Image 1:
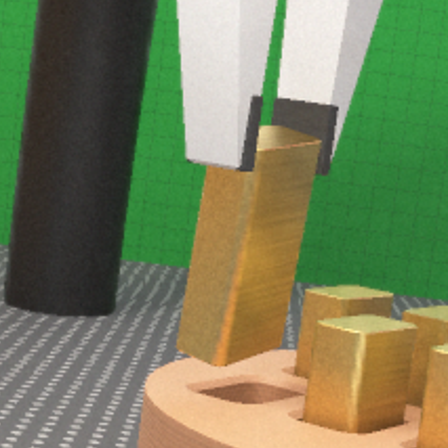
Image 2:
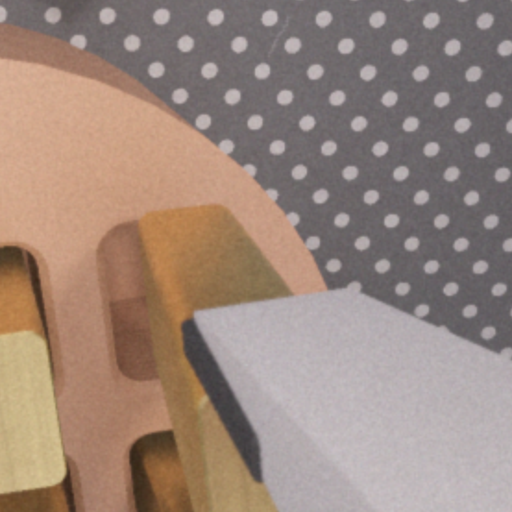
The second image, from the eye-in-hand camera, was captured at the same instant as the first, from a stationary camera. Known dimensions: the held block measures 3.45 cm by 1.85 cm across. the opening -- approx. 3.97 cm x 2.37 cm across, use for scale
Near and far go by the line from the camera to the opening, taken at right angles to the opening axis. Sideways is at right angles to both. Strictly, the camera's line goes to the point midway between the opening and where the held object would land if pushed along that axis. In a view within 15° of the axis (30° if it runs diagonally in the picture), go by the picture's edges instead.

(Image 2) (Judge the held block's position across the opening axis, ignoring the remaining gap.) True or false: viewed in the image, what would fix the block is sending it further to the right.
False

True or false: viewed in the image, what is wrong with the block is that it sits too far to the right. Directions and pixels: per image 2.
True

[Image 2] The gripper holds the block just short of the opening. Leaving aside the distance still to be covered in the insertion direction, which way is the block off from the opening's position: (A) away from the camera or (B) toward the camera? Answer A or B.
B

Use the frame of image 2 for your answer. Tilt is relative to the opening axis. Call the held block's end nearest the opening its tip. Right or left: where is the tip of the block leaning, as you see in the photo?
right

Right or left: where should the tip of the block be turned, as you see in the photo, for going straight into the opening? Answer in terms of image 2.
left

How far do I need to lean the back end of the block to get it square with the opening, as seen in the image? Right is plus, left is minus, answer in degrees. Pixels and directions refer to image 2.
5.0°

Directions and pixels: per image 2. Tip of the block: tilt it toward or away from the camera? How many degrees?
Toward, 10.0°
